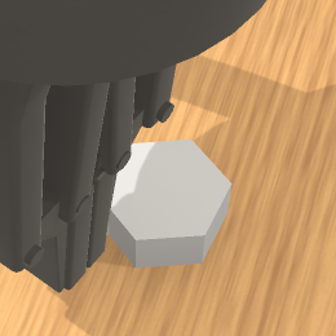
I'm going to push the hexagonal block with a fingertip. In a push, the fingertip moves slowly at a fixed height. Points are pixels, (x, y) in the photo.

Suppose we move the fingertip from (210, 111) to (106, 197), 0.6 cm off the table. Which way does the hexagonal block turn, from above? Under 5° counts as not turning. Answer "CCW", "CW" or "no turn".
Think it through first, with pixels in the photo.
In the photo, it goes mostly left.
The center of mass is at (163, 203).
The push's line passes above the center of mass.
Pushing left, above the center of mass, turns it counterclockwise.
Answer: CCW
